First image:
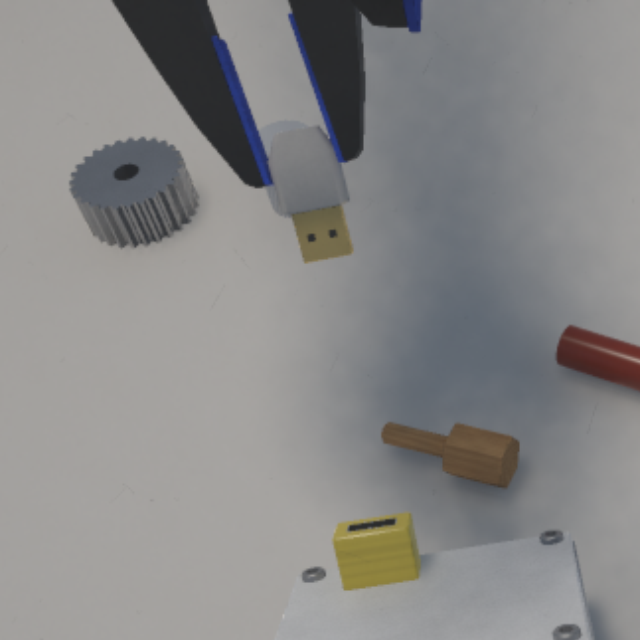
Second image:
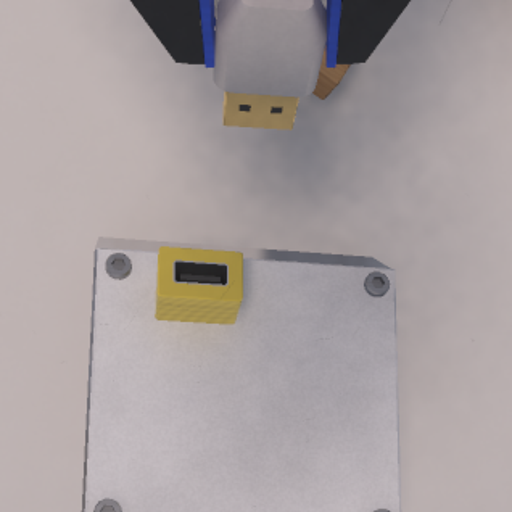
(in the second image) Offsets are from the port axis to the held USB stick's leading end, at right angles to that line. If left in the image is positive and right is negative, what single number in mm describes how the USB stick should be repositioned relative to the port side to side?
+4.6 mm
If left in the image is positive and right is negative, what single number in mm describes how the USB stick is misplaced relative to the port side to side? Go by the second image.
-4.6 mm
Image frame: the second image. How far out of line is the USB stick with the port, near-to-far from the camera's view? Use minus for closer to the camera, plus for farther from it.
-3.1 mm
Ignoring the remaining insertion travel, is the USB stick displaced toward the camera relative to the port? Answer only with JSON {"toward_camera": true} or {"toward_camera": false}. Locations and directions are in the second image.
{"toward_camera": true}
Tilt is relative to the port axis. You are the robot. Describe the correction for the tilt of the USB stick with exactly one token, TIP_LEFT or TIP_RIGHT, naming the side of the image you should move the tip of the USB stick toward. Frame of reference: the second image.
TIP_LEFT
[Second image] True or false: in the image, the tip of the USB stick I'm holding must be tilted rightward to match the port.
False
